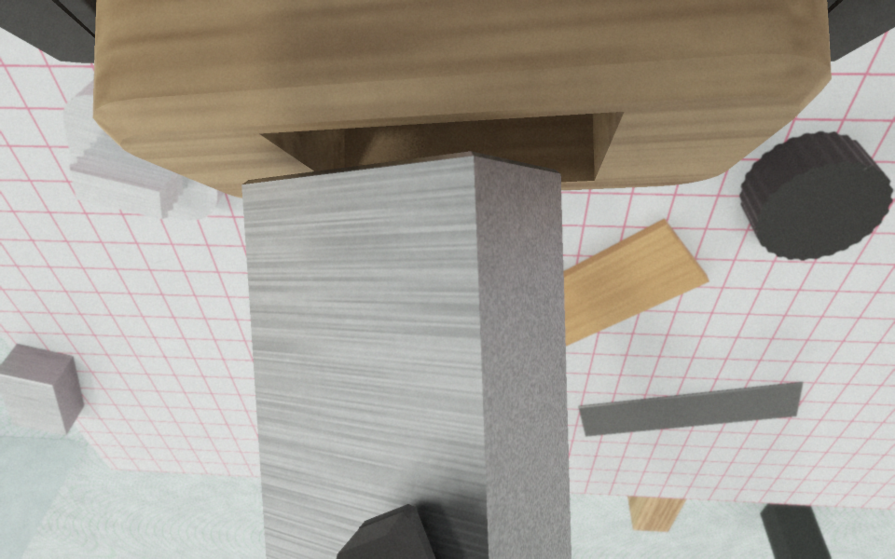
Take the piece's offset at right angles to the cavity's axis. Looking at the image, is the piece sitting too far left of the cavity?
Yes

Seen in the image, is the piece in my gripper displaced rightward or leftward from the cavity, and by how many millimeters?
Leftward, 4.7 mm

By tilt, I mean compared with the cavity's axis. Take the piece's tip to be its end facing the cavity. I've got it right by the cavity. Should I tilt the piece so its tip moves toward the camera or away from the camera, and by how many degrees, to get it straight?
Tip away from the camera, 8°

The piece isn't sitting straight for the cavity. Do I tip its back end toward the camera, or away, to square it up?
Toward

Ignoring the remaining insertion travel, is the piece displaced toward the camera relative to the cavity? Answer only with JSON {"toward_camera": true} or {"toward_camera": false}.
{"toward_camera": true}

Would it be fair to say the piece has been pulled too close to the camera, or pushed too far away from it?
pulled

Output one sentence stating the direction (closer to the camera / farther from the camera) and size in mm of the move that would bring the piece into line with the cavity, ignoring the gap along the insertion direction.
Move it 1.9 mm farther from the camera.

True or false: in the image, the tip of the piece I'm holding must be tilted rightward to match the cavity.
True

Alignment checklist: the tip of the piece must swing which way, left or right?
right

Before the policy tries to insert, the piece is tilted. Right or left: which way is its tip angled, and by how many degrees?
Left, 2 degrees
